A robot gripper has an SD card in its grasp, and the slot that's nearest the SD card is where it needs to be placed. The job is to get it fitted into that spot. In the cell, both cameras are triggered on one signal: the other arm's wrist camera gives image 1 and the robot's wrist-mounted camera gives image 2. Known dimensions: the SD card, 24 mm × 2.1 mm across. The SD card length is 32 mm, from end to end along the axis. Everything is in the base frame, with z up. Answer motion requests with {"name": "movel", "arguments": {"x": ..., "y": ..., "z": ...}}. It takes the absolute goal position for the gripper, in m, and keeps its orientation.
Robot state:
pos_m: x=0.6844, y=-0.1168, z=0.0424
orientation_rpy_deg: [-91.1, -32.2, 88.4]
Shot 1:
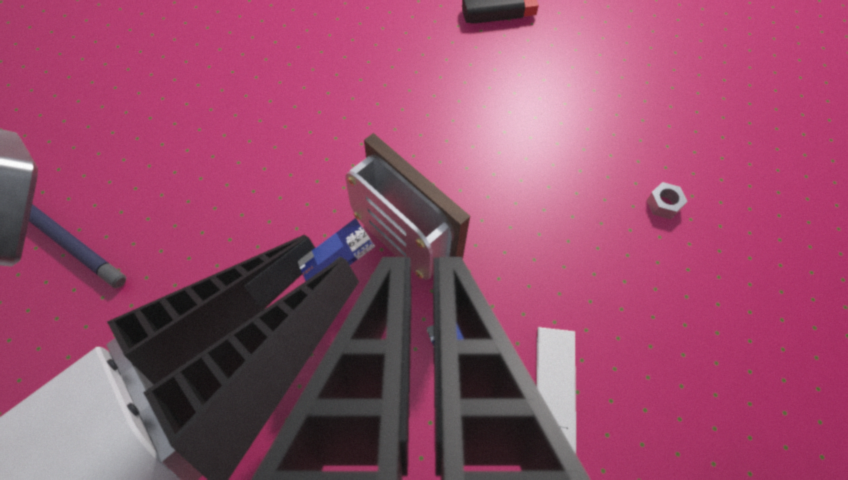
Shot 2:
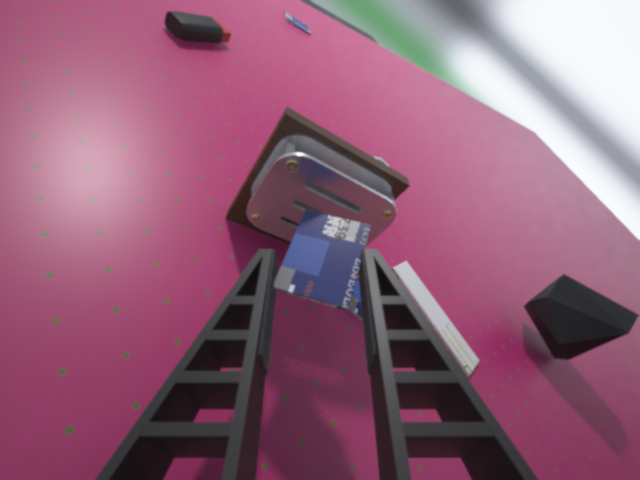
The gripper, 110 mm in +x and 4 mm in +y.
{"name": "movel", "arguments": {"x": 0.7944, "y": -0.1128, "z": 0.0424}}
